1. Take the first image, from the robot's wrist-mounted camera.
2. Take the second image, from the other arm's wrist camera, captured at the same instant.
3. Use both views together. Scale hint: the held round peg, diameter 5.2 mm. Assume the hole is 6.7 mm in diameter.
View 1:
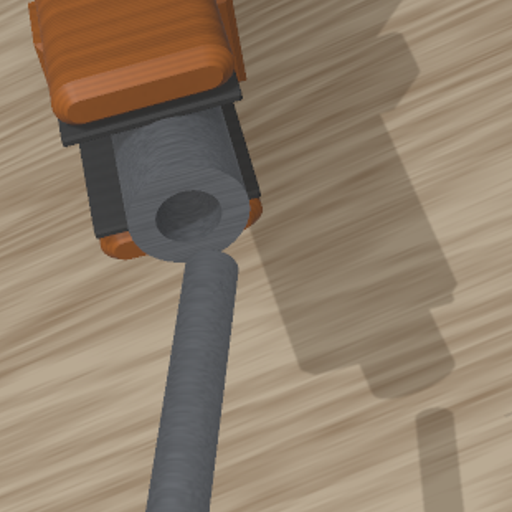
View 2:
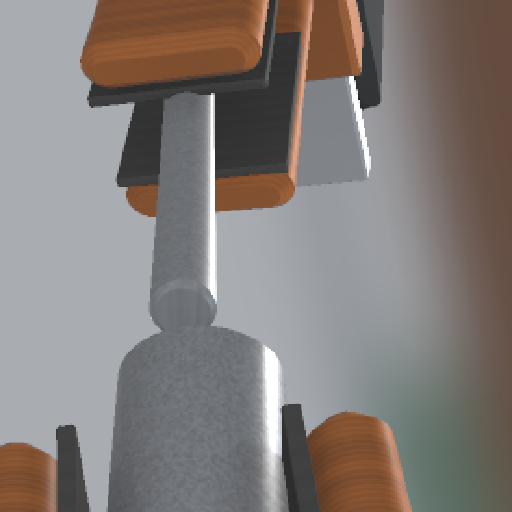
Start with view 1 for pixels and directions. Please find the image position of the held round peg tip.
(212, 264)
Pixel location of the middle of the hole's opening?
(188, 216)
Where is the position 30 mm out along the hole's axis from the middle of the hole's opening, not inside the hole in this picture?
(245, 450)
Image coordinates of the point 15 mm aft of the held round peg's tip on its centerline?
(195, 386)
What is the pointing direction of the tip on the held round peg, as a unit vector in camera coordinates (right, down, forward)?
[0.18, -0.75, 0.63]
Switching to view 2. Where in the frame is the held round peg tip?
(183, 312)
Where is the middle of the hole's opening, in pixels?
(201, 382)
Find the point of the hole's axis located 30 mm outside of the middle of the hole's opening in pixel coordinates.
(206, 123)
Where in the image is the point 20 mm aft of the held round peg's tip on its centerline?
(186, 195)
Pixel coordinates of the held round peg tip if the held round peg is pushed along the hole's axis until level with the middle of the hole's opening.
(180, 373)
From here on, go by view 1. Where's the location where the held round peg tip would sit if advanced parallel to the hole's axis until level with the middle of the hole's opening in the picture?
(202, 224)
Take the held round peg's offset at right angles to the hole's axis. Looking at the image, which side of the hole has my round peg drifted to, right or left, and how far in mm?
Right, 1.1 mm
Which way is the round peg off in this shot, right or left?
It's off to the right.
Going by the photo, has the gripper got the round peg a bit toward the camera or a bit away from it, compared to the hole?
A bit away from the camera, 1.5 mm.
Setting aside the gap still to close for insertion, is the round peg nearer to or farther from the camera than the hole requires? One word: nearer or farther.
farther
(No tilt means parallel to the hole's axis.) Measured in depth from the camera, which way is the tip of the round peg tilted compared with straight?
Toward the camera
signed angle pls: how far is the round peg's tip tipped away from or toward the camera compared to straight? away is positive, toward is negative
-2°
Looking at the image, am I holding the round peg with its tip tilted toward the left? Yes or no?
No
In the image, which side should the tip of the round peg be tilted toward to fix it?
Left
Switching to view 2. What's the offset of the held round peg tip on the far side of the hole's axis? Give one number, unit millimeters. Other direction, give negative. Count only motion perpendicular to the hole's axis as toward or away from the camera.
-1.0
